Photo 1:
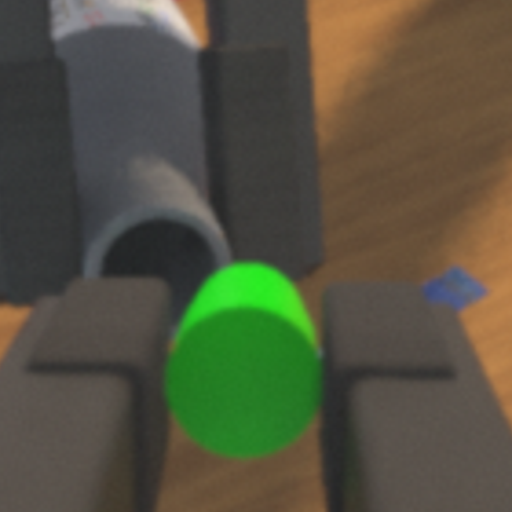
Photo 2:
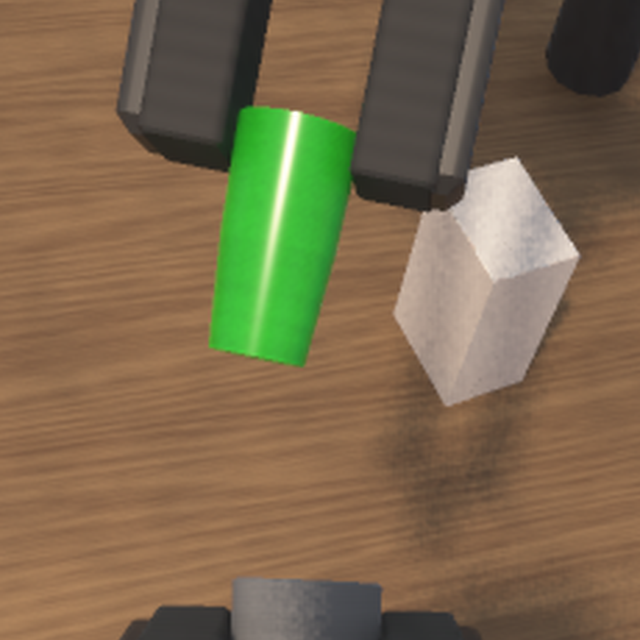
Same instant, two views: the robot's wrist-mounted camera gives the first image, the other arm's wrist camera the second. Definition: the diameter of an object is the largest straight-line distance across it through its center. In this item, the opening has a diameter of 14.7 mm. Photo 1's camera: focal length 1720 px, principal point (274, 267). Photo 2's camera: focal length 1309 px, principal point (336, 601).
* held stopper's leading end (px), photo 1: (248, 317)
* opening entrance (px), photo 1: (159, 275)
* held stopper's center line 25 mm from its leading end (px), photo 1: (244, 377)
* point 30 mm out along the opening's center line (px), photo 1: (188, 368)
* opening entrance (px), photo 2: (307, 580)
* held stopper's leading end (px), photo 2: (256, 357)
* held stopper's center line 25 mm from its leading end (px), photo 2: (297, 143)
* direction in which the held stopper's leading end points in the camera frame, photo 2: [-0.20, 0.97, 0.14]
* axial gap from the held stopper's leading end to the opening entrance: 26 mm
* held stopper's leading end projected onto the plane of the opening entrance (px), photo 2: (247, 577)
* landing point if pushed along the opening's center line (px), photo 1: (216, 242)

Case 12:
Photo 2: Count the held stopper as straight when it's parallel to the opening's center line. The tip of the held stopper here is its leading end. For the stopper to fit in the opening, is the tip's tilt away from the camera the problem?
Yes

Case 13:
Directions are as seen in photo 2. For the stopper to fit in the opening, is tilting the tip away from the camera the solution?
No

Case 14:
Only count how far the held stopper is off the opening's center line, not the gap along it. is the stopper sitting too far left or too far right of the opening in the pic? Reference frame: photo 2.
too far left

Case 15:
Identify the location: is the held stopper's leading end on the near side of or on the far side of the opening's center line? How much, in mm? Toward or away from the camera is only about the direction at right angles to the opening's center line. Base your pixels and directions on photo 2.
near side, 3 mm

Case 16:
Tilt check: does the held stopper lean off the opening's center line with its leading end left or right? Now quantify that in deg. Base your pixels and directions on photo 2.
left, 8.7°

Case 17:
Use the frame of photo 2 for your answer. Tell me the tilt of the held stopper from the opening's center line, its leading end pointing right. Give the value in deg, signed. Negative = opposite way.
-8.7
